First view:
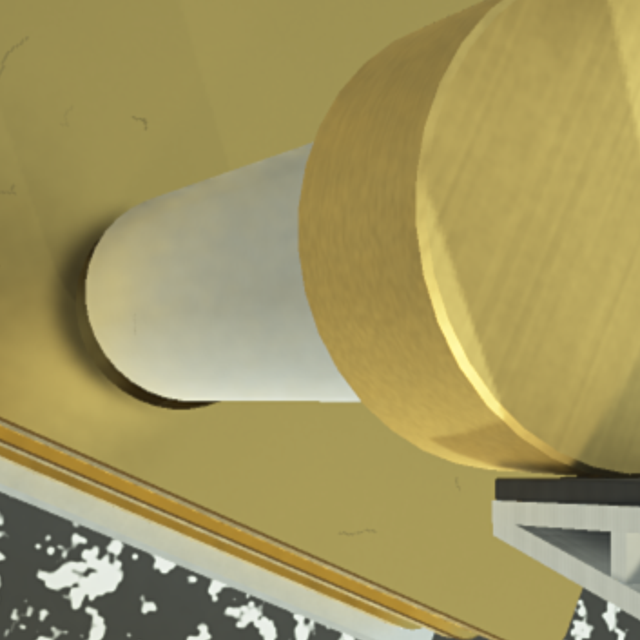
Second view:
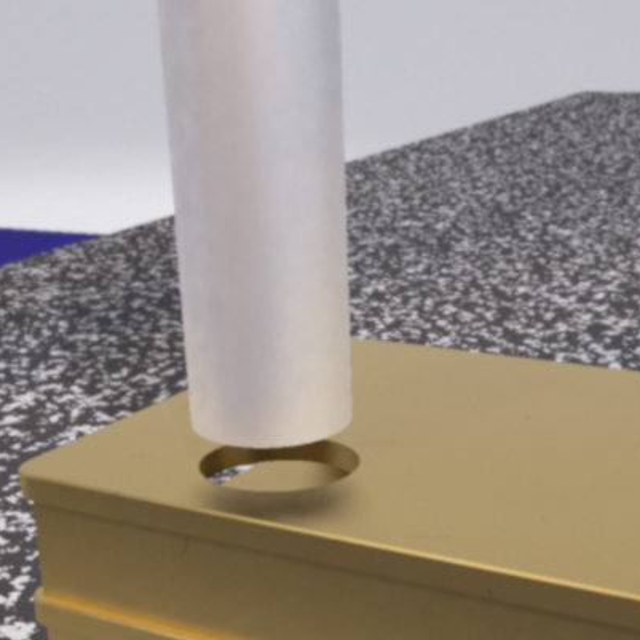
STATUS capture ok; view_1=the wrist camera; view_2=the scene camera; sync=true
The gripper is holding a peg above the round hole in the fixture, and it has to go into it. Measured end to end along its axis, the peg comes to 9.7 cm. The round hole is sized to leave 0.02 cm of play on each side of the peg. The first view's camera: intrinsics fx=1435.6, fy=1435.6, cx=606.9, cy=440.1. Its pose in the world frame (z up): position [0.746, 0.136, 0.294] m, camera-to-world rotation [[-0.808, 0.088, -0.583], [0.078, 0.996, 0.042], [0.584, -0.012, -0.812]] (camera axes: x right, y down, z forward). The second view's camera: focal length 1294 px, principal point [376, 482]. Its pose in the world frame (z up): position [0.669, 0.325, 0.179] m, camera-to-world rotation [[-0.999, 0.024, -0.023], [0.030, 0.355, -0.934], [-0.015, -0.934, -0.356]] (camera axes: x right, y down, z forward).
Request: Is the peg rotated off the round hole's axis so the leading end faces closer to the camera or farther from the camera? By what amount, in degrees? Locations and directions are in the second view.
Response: Farther, 2°

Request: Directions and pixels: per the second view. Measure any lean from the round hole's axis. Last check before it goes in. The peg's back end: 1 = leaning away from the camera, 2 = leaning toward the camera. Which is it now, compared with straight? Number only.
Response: 2

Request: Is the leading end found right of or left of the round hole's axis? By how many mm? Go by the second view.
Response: Left, 1 mm

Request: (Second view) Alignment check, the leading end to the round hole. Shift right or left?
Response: Right

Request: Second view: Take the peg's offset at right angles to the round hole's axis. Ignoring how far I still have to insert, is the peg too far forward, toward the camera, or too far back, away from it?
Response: It's too far back.

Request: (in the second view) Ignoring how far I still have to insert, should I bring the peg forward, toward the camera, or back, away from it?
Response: I should bring it forward.
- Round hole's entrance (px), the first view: [179, 308]
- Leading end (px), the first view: [191, 297]
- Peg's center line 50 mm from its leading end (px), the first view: [363, 269]
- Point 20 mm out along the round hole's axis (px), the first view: [235, 294]
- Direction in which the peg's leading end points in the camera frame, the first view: [-0.58, -0.02, 0.81]
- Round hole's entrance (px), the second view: [279, 462]
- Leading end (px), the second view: [272, 418]
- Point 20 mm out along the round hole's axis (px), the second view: [274, 345]
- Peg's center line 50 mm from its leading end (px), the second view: [254, 104]
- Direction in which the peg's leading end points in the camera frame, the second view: [0.02, 0.92, 0.39]
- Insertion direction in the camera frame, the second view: [0.01, 0.93, 0.36]
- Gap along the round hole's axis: 7 mm
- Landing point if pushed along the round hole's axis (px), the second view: [273, 460]
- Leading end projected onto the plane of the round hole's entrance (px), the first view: [171, 302]
